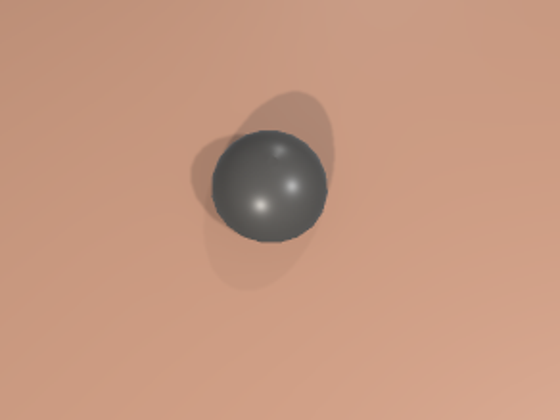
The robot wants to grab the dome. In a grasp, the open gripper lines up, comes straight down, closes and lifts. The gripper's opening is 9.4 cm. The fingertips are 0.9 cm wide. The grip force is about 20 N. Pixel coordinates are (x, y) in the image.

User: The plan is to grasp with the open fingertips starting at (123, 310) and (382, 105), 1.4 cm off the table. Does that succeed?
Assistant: No
